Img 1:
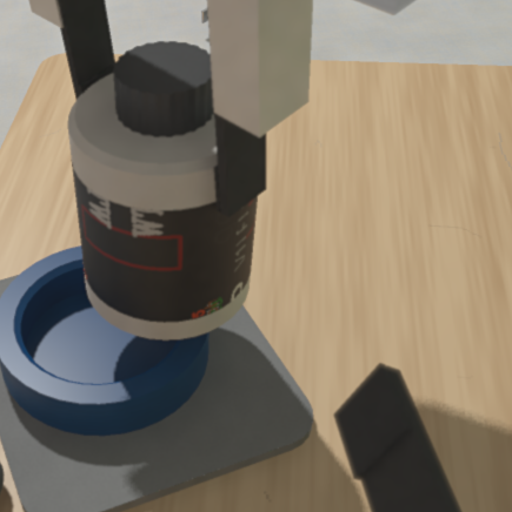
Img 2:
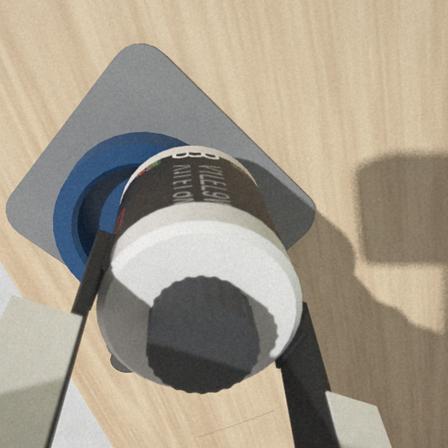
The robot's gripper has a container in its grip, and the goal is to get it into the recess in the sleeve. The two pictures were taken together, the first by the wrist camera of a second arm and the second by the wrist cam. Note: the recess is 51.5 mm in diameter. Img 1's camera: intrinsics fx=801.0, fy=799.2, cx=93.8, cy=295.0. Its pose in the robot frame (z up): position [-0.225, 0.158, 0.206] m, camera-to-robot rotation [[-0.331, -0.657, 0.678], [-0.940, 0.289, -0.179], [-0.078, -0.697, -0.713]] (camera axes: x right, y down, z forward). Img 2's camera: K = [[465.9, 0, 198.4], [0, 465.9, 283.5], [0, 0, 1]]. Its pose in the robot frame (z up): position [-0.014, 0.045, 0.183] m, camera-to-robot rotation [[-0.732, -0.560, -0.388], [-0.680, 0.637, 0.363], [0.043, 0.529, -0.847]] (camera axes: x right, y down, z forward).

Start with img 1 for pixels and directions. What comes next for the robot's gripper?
Shift the container 2.15 cm left and 0.22 cm to the near side. Then guide it straight in.
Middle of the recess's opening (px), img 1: (100,315)
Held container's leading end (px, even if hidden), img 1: (167,283)
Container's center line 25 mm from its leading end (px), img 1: (166,221)
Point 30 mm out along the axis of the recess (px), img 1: (92,245)
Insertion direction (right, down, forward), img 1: [0.08, 0.70, 0.71]
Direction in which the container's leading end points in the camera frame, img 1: [0.07, 0.70, 0.71]
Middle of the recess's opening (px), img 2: (144,234)
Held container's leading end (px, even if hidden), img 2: (191,215)
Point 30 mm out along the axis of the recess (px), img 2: (139,273)
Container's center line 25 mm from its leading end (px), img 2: (194,247)
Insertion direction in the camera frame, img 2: [-0.04, -0.53, 0.85]
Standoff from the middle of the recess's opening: 1.06 cm
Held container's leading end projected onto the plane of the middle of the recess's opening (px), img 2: (190,203)
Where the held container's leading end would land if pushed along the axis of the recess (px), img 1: (167,306)
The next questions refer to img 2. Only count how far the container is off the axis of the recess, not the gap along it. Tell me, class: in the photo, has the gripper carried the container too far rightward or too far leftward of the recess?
It has carried it too far rightward.
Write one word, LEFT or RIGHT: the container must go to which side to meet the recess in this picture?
LEFT
